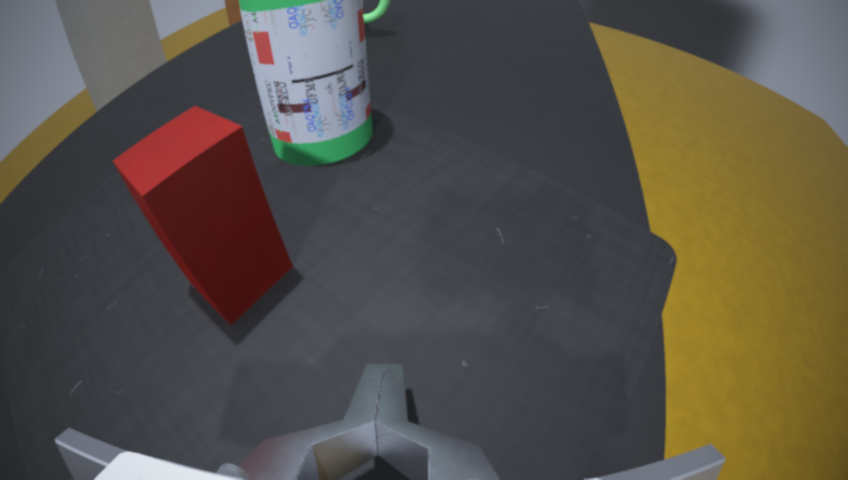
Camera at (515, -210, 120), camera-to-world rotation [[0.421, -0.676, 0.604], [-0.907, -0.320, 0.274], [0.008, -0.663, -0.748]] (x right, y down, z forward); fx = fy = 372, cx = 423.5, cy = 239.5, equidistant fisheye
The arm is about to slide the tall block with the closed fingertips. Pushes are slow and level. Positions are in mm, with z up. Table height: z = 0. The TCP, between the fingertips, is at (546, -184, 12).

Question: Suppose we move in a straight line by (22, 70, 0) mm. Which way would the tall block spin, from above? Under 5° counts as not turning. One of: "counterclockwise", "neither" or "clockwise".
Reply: counterclockwise

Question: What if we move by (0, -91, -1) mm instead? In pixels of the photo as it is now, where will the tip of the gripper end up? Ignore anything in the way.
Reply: (656, 475)

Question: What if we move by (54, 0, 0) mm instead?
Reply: (453, 254)
